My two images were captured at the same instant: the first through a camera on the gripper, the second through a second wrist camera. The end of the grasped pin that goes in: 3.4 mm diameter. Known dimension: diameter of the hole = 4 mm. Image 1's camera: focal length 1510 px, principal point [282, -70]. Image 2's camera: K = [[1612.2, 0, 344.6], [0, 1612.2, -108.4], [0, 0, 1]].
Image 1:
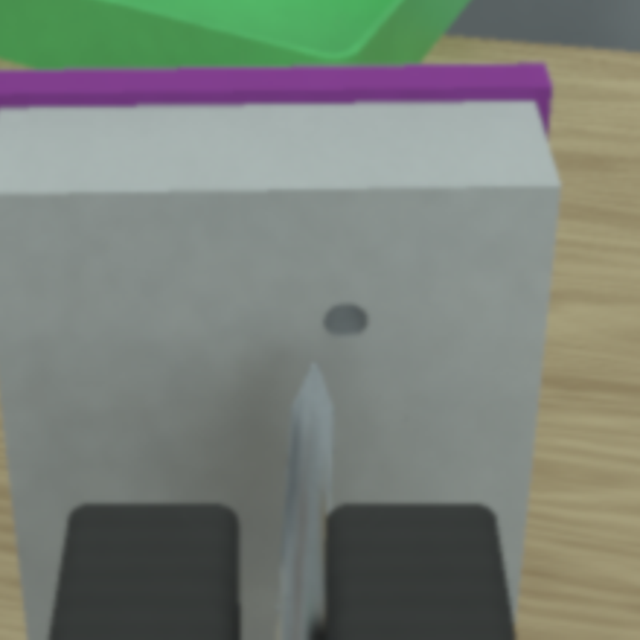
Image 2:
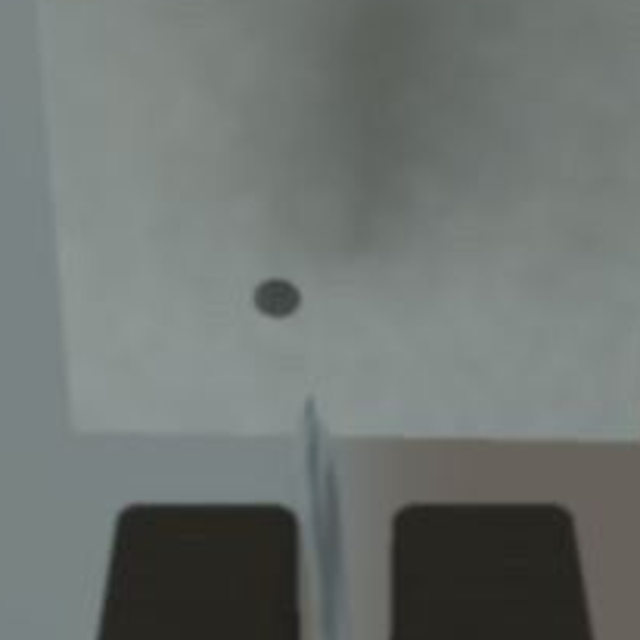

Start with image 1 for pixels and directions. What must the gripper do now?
Swing the grasped pin's tail end 5° right, pivoting on its leading end. Shift the grasped pin 2.9 mm right and 3.1 mm away from the camera. Then guide it straight in.
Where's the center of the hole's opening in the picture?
[345, 321]
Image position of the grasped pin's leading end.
[315, 365]
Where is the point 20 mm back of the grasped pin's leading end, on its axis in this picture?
[303, 570]
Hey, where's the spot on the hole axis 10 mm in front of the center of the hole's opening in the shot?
[353, 405]
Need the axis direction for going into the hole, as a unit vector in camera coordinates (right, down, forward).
[-0.02, -0.45, 0.89]
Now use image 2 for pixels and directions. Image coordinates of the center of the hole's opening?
[276, 298]
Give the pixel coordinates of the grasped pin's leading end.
[310, 399]
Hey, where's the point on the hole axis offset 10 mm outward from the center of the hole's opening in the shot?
[268, 381]
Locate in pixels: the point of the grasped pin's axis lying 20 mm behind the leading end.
[322, 605]
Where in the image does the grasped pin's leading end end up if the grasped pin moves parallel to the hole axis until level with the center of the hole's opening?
[315, 328]
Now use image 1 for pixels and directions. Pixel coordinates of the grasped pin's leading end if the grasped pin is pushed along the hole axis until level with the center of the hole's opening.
[310, 295]
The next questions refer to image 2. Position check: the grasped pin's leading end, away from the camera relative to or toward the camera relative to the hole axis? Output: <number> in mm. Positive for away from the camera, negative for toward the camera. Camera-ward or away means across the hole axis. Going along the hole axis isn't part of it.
2.7
